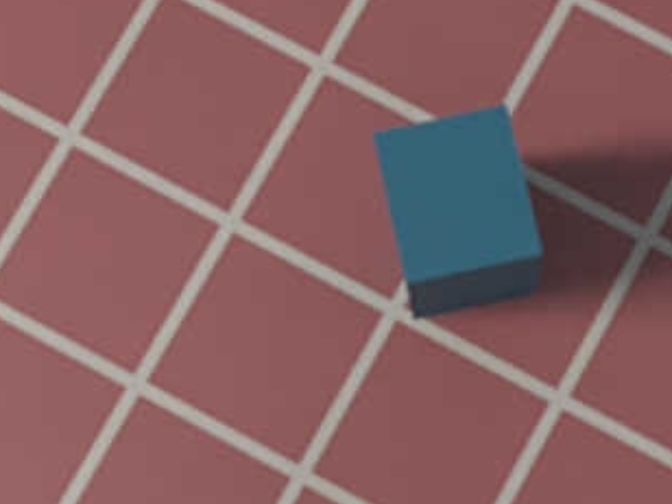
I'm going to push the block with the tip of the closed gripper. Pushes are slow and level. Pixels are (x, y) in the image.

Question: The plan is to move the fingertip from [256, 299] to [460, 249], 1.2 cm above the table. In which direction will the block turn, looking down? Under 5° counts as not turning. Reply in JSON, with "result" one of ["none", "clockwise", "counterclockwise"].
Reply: {"result": "counterclockwise"}

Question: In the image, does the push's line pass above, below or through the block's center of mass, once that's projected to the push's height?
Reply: Below it

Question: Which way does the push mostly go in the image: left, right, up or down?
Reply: right
